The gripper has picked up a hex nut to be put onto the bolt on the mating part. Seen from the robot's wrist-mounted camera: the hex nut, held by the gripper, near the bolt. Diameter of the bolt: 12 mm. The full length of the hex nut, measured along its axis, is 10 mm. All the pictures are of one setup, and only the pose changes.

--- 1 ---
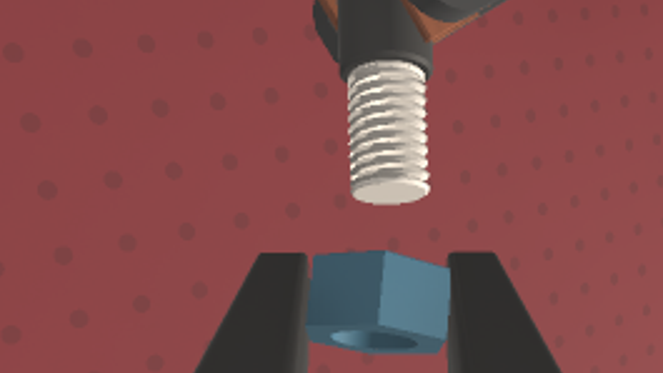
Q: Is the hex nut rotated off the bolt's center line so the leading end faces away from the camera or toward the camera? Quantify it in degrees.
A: away, 5°
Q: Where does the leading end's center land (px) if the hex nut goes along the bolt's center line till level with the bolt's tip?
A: [378, 191]
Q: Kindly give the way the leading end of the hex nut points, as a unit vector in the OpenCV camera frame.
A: [0.09, -0.97, 0.21]

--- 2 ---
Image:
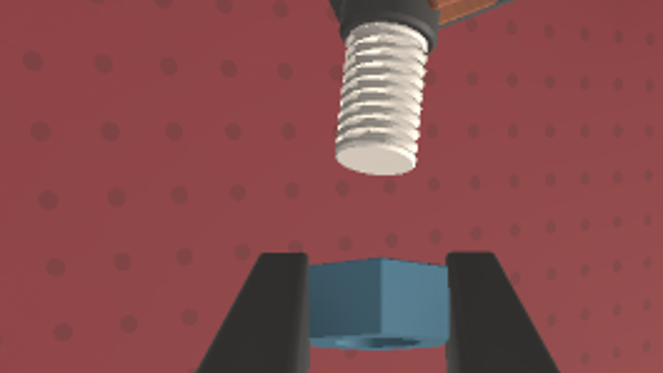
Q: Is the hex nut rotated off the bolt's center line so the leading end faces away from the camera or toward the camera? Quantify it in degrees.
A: toward, 2°
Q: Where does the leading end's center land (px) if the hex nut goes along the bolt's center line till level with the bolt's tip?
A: [387, 174]
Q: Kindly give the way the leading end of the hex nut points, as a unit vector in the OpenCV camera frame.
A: [-0.01, -0.99, 0.12]

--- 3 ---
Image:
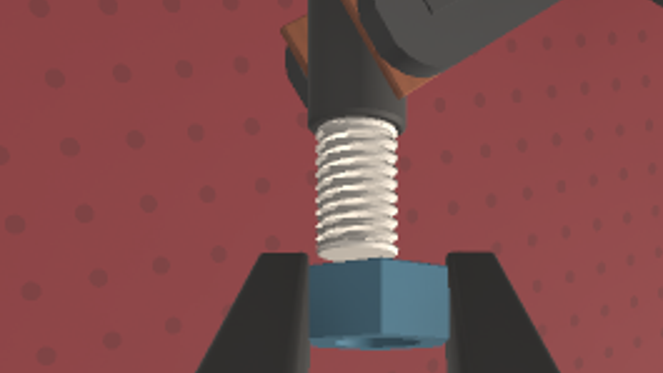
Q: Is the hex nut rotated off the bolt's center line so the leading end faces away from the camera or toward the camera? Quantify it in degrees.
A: 0°
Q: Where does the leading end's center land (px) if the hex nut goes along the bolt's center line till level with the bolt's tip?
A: [377, 258]
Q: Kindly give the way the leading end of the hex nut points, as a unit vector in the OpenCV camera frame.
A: [-0.01, -0.99, 0.12]

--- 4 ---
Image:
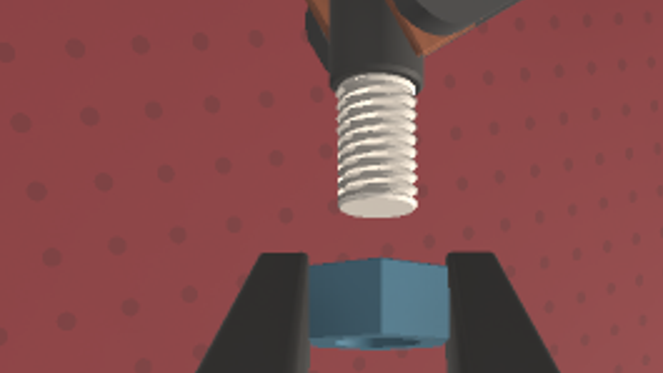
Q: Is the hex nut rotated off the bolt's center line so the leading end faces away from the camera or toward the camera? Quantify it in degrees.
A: 0°
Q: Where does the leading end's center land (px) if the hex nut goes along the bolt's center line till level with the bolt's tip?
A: [377, 208]
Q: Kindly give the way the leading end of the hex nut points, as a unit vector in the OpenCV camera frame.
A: [-0.01, -0.99, 0.12]

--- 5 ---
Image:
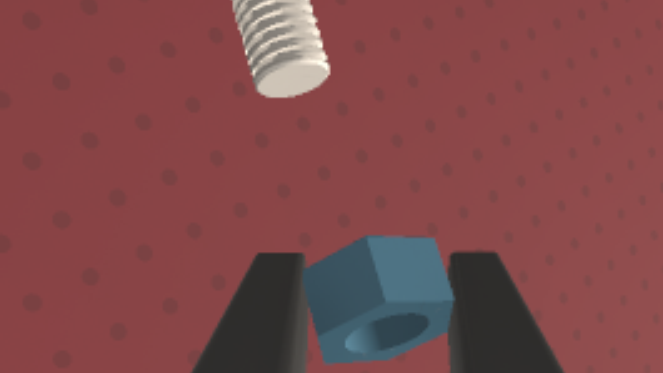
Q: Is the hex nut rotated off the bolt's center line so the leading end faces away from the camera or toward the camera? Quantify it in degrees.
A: away, 15°
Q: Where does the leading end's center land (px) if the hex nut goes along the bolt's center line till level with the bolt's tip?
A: [313, 69]
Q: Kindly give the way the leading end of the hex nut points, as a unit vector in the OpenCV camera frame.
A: [-0.27, -0.90, 0.35]

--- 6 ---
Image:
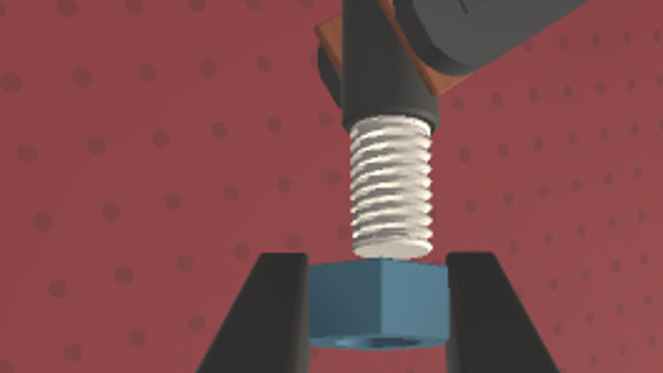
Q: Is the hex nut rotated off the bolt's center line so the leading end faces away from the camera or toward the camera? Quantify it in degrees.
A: 0°
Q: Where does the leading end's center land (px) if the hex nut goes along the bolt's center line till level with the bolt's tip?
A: [377, 253]
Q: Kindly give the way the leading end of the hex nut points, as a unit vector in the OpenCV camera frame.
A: [-0.01, -0.99, 0.12]

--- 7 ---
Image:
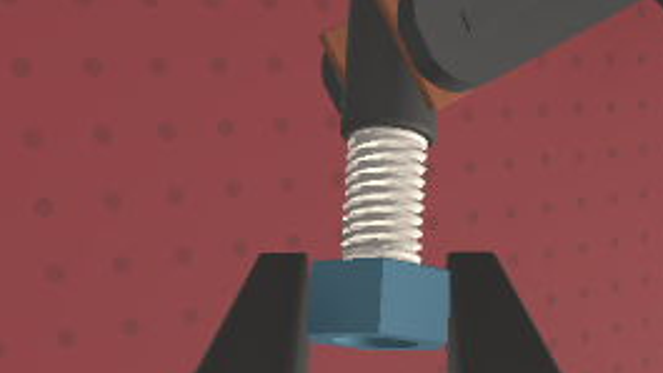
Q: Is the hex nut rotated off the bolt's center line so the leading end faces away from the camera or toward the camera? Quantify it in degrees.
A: 0°
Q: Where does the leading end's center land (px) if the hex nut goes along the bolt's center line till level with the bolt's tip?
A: [380, 262]
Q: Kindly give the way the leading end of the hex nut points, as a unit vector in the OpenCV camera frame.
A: [0.06, -0.99, 0.13]

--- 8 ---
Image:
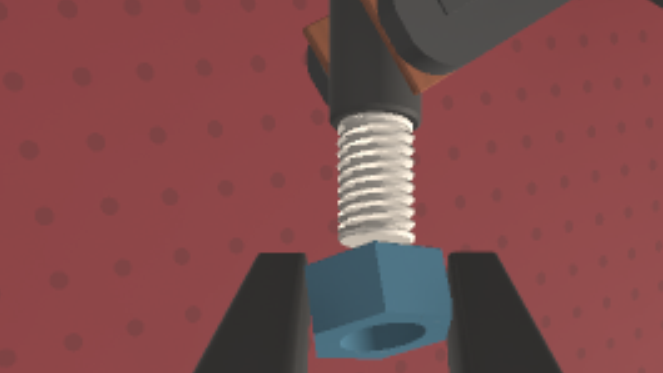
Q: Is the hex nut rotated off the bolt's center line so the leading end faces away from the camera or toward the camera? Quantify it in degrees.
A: away, 10°
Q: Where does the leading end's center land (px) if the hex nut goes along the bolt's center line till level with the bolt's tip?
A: [372, 234]
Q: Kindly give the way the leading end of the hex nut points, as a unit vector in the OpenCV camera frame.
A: [-0.16, -0.94, 0.29]
